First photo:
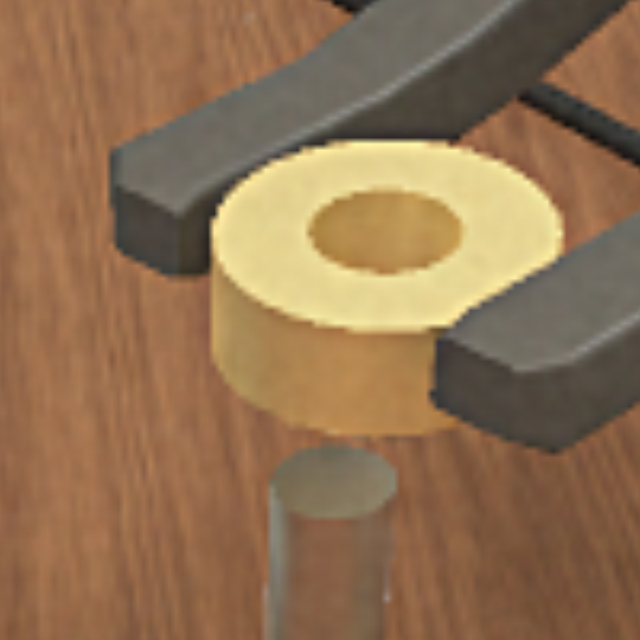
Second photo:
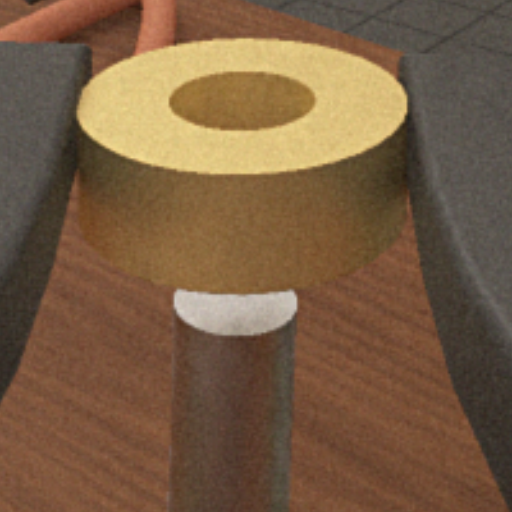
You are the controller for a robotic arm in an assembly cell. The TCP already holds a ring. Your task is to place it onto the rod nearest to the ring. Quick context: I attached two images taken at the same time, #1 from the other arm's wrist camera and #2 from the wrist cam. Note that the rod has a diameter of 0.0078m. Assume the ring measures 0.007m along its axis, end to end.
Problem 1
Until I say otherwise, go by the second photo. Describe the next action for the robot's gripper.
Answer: Swing the ring's upper end 2° right, pivoting on its leading end. Move the ring 3 mm to the far side. Then slide it straight on.
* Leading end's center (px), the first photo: (376, 341)
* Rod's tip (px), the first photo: (333, 481)
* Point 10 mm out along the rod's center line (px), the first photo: (341, 331)
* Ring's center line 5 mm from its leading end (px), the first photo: (382, 263)
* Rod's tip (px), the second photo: (235, 301)
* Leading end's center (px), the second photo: (243, 211)
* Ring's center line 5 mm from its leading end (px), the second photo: (242, 132)
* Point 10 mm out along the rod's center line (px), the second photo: (240, 149)
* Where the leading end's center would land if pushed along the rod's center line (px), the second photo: (238, 332)
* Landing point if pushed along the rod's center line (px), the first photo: (368, 455)
